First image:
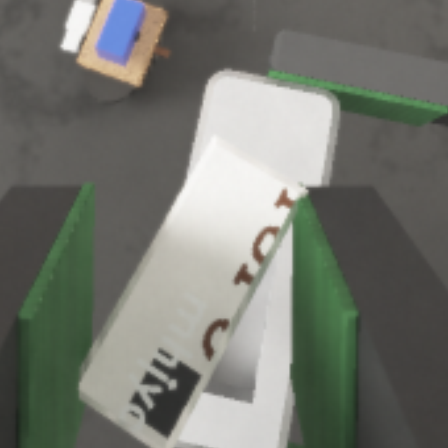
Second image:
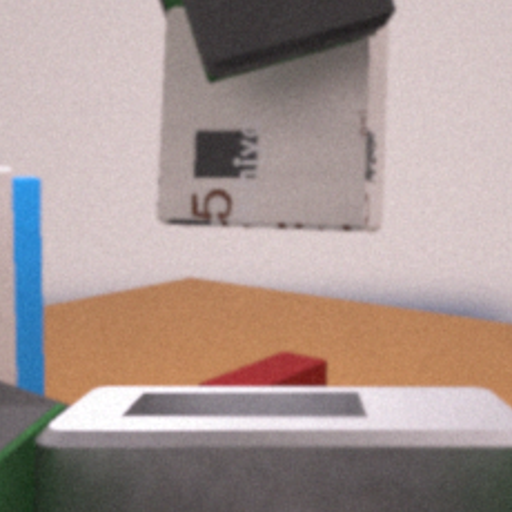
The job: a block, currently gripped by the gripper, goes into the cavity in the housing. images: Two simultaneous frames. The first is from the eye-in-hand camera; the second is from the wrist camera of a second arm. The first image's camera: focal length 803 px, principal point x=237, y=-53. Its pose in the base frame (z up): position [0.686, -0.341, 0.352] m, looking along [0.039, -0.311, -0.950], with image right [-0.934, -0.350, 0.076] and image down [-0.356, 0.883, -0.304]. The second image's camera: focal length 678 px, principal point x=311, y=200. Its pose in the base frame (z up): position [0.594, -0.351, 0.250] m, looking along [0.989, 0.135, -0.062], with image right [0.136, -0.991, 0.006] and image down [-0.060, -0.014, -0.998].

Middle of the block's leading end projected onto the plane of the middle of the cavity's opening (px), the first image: x=216, y=269
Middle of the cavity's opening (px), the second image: x=247, y=403
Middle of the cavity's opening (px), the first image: x=230, y=291
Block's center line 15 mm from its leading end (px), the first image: x=200, y=282
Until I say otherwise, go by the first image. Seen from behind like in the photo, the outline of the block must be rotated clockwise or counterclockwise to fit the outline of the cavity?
counterclockwise
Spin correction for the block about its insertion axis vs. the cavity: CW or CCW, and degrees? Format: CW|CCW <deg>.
CCW 18
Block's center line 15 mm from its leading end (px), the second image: x=275, y=112
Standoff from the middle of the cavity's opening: 21.5 mm
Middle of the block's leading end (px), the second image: x=271, y=228
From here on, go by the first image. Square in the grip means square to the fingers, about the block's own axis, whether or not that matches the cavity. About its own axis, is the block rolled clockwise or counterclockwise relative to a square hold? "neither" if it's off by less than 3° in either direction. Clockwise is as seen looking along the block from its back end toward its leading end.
Clockwise
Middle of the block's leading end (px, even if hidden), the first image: x=207, y=277
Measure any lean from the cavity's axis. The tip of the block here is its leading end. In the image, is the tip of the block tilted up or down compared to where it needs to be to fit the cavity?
down
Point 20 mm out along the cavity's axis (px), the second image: x=249, y=240
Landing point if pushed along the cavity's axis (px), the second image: x=269, y=398
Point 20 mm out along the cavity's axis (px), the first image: x=224, y=303
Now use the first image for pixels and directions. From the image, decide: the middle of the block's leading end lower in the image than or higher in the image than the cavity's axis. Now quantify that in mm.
Higher, 3.1 mm
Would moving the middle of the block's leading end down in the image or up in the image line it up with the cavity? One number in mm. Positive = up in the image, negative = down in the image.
-3.1
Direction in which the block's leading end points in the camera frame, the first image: [0.02, 0.35, 0.93]
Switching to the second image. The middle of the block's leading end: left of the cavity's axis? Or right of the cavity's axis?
Right
